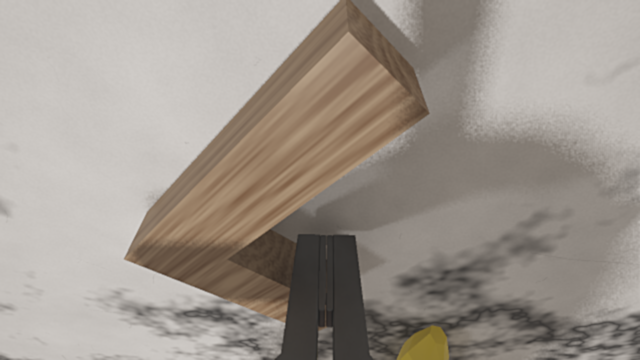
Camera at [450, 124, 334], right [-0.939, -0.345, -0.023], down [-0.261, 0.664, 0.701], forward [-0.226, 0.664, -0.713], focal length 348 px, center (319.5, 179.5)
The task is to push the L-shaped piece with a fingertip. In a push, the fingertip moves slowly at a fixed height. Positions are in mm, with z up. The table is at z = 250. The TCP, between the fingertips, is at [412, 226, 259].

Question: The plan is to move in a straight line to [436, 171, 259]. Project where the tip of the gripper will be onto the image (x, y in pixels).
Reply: [315, 107]

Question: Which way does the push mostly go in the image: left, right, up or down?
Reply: up

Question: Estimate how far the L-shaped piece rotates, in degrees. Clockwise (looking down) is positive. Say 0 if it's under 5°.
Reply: -19

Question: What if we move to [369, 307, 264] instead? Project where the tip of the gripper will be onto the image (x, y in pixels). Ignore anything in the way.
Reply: [346, 351]

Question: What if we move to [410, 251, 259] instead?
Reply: [308, 277]

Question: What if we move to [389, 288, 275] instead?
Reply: [323, 356]

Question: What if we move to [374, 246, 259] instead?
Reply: [391, 289]

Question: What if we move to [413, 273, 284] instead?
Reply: [281, 357]
